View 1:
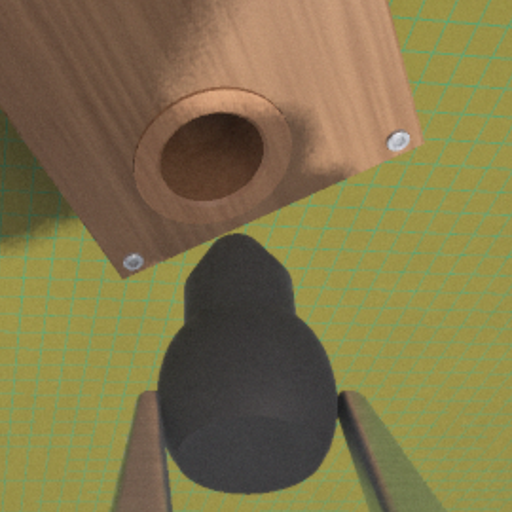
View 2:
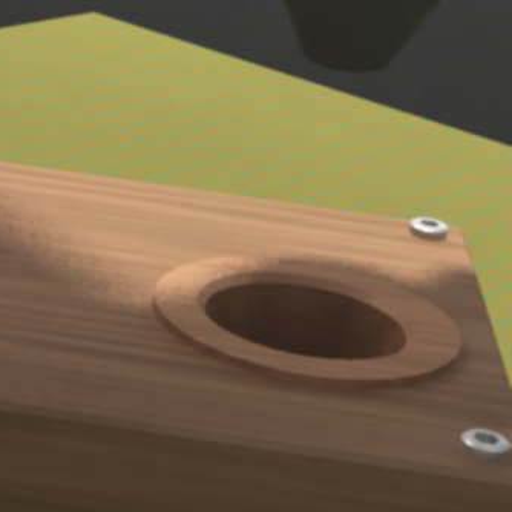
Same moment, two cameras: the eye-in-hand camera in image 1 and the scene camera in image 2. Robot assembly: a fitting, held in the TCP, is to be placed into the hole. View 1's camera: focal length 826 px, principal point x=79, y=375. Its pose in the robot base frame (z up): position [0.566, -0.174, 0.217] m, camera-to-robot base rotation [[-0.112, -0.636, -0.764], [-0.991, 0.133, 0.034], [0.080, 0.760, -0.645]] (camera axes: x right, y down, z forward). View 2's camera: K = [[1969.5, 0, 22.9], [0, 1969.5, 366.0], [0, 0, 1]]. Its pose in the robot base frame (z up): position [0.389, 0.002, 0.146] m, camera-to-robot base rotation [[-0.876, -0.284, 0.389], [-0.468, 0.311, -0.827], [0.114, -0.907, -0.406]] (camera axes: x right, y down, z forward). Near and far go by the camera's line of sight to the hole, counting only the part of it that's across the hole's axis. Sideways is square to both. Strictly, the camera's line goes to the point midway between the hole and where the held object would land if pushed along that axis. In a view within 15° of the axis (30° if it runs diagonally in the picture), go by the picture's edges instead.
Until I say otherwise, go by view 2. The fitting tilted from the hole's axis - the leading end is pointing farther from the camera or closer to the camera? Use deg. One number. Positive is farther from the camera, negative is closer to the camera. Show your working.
If it were straight, the fitting would be seen about 76° from end-on
It's seen about 68° from end-on
Its tail end leans 76 - 68 = 8° closer to the camera, so its leading end points farther from the camera
Final answer: 8
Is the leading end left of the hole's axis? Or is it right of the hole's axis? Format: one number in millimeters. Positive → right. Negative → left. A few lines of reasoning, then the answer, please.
Leading end at x=346, y=53, hole at x=306, y=313
Gap along the axis ≈ 31.2 mm
Pushed straight in, it lands at x=297, y=315
Its miss has a component of 8.5 px left
Scale that way ≈ 8.73 px/mm
Offset = 8.5 / 8.73 = 1.0 mm
Final answer: -1.0
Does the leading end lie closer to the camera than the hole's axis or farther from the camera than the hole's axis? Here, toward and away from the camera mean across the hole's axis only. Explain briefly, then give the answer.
View 2: leading end at x=346, y=53, hole at x=306, y=313
View 1: leading end at x=234, y=252, hole at x=212, y=161
Let g be the gap along the axis, d the offset away from view 2's camera, and s the offset to the right in view 2
s ≈ -1.0 mm
In view 2 it looks 28.7 mm out along the axis: 0.93 g + 0.36 d = 28.7
In view 1 it looks -1.1 mm across the axis (right is positive): 1.0 d + 0.04 s = -1.1
Solving: g = 31.3 mm, d = -1.1 mm
Final answer: closer
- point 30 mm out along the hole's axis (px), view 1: x=239, y=250
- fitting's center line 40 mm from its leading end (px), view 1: x=246, y=415
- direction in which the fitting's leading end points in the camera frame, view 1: [0.07, -0.79, 0.61]
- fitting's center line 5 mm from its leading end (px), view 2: x=353, y=10
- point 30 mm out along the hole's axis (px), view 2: x=354, y=62
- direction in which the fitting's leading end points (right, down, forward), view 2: [-0.07, 0.84, 0.54]
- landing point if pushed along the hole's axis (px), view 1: x=206, y=160
